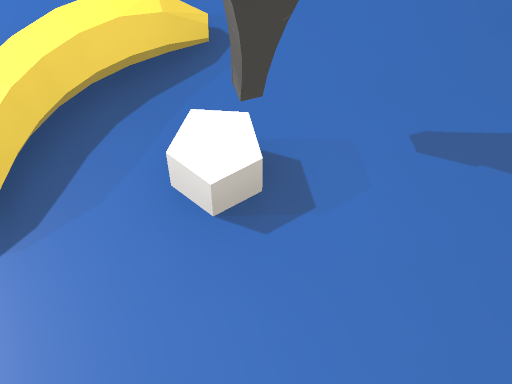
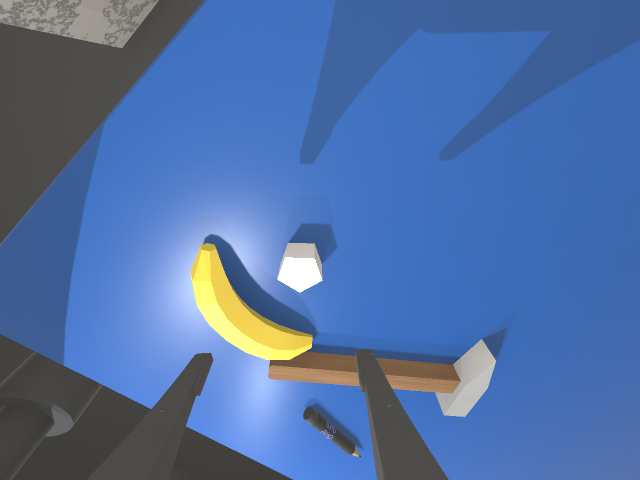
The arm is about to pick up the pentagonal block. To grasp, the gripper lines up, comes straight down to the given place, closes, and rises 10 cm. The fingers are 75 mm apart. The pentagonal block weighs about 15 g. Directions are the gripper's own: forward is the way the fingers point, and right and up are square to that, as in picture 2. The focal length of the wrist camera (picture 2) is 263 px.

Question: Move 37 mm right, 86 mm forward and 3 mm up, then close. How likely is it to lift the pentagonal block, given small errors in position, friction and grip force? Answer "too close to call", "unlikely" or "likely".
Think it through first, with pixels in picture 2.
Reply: Open fingertips: (294, 257) and (387, 255)
Their height above the table: 5 mm
Way in: a finger hits the pentagonal block at (292, 272).
Answer: unlikely

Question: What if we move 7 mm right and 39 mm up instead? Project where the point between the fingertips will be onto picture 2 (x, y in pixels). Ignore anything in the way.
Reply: (291, 298)

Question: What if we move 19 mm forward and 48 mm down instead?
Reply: (293, 376)

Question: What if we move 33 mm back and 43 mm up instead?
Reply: (261, 356)

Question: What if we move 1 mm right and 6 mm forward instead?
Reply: (286, 345)

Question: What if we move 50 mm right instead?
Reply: (379, 351)

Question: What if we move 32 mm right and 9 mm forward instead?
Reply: (343, 338)

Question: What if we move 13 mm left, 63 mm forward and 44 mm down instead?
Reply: (281, 322)

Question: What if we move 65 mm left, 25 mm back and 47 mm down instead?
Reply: (164, 455)
